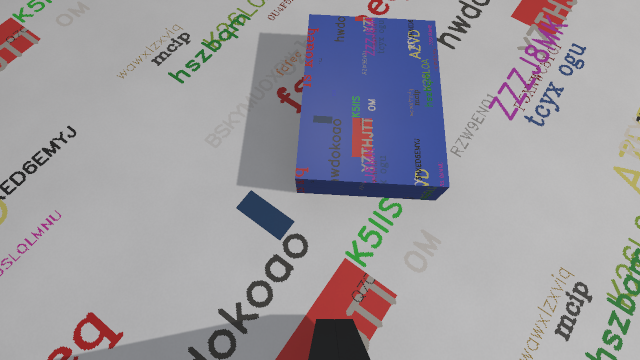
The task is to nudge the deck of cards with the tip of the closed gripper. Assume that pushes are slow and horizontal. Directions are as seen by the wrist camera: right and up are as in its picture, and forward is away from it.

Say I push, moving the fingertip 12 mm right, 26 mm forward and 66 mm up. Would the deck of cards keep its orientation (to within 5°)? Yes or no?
Yes

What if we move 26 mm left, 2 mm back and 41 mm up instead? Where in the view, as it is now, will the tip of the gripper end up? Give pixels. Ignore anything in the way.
[259, 224]
